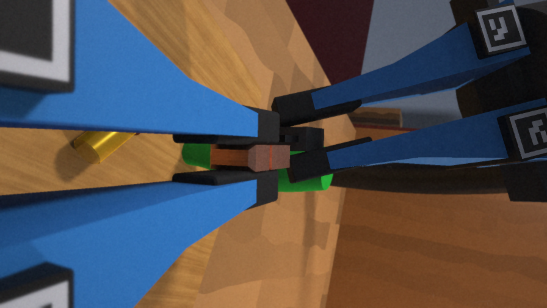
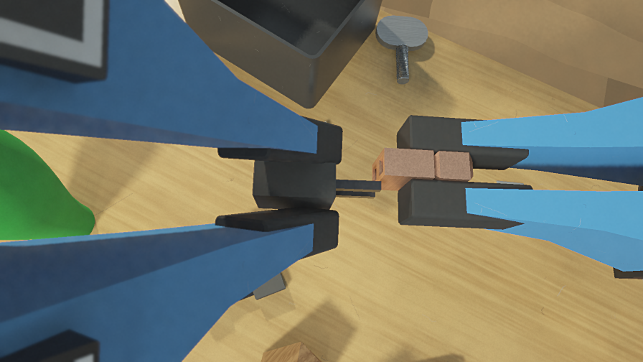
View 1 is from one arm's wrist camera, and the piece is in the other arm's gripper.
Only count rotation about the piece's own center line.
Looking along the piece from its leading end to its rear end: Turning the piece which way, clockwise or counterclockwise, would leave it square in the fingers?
Counterclockwise
